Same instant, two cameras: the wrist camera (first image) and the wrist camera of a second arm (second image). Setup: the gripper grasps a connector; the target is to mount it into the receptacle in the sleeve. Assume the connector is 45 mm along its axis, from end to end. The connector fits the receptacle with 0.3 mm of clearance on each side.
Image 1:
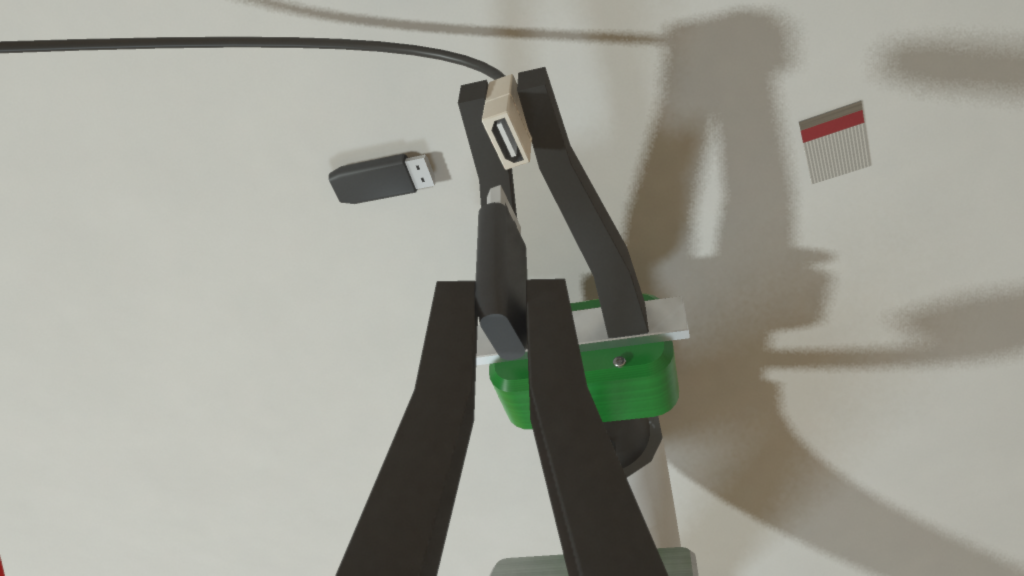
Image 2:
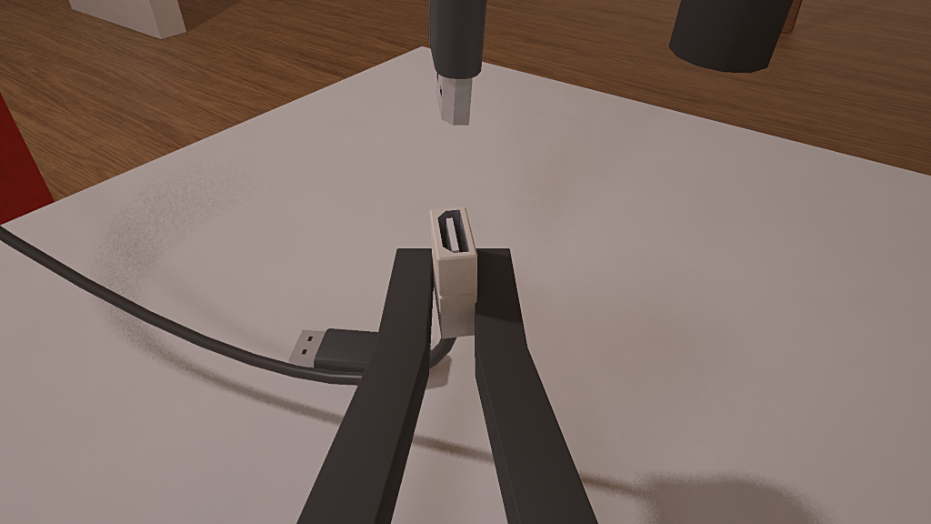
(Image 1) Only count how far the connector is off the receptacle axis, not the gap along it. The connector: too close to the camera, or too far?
Too far
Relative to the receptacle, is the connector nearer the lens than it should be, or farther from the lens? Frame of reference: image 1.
Farther
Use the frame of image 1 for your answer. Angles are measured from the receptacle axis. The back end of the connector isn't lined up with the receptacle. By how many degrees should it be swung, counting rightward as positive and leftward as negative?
-4.2°
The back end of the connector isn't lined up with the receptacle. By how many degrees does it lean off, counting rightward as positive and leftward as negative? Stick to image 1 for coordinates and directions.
+4.2°
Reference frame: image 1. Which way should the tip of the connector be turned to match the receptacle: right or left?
Right
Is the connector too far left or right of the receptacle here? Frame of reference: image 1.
right
